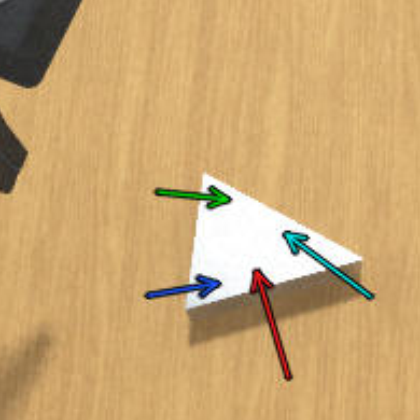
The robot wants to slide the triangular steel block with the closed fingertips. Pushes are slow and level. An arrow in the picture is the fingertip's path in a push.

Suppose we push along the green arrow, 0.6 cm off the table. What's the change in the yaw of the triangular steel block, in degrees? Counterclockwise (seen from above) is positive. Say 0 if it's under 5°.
-17
